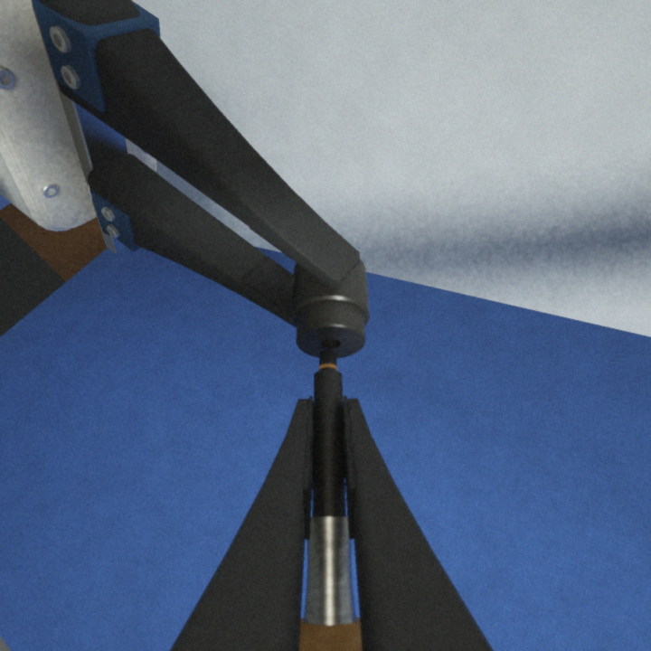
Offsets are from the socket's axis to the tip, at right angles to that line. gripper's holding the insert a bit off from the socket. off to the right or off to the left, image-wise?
to the left
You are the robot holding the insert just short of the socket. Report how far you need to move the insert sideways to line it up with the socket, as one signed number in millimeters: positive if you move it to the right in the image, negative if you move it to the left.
+0.8 mm
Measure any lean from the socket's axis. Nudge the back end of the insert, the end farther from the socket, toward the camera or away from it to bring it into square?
Toward the camera
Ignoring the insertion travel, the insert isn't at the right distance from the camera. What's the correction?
Bring it closer to the camera.
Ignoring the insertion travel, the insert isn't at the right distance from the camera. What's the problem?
It's too far from the camera.
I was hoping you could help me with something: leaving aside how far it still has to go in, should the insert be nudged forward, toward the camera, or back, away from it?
forward
